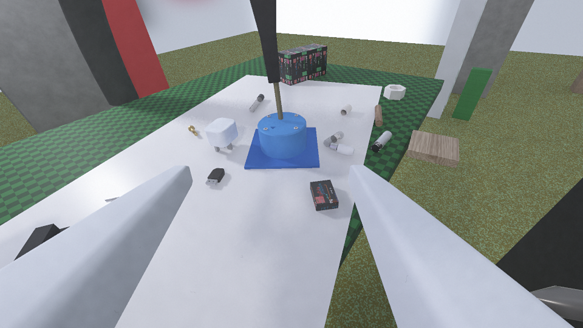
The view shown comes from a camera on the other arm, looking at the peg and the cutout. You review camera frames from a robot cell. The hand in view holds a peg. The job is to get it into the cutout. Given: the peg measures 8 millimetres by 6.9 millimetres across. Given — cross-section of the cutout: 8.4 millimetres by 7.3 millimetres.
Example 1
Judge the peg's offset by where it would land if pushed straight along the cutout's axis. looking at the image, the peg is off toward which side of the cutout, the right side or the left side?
the right side
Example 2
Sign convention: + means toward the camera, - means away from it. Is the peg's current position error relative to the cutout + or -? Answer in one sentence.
The error is -.
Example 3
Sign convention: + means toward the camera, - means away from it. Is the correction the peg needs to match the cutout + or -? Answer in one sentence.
The correction is +.
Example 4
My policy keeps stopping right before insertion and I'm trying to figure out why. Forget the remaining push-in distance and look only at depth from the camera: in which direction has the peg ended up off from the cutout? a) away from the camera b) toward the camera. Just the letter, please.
a
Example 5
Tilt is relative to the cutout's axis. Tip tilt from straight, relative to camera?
14° toward the camera.
